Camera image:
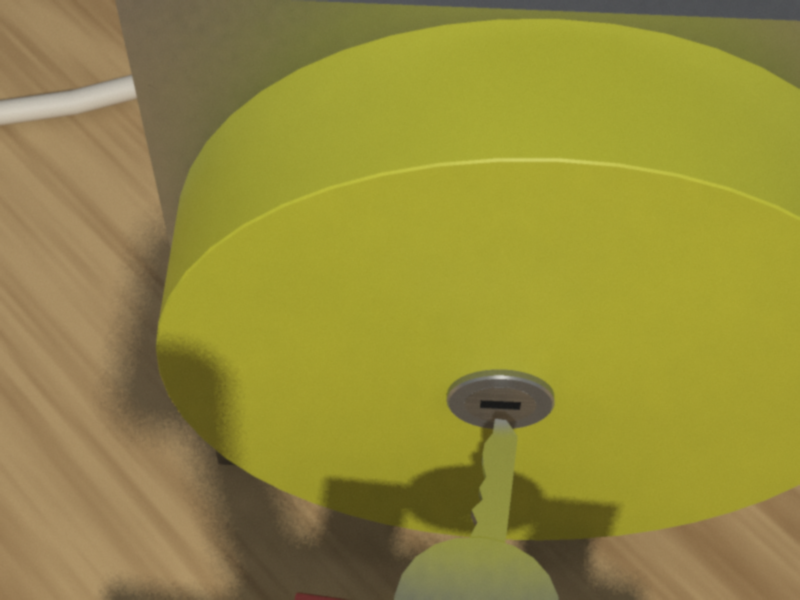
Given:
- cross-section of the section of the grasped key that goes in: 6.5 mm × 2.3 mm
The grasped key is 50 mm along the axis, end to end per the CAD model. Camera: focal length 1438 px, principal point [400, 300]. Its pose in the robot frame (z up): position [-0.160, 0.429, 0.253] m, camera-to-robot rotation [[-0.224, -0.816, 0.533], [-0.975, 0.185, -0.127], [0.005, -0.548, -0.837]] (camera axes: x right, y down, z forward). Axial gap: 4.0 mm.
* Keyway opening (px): [500, 404]
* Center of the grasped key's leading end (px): [500, 423]
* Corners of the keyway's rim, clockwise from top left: [480, 399], [521, 401], [520, 409], [479, 407]
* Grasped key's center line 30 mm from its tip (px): [480, 578]
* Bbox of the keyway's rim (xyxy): [479, 399, 521, 409]
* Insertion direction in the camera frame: [0.05, -0.84, 0.55]
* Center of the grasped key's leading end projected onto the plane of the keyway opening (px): [500, 402]
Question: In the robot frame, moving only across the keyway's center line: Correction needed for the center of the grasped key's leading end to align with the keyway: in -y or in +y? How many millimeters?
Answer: 0.0 mm
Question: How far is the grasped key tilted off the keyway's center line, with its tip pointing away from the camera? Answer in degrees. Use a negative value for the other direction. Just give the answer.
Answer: 5.8
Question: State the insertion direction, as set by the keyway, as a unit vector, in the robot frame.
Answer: [0.96, -0.27, 0.00]
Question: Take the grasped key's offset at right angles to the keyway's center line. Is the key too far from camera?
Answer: No
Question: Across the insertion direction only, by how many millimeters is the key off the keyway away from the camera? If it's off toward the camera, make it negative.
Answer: -0.7 mm
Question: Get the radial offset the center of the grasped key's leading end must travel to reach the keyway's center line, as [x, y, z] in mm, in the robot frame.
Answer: [0.0, 0.0, -0.7]
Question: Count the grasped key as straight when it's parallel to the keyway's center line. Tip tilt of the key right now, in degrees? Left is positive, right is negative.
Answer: -5.3°
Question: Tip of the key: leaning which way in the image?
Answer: Right
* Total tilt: 7.8 deg
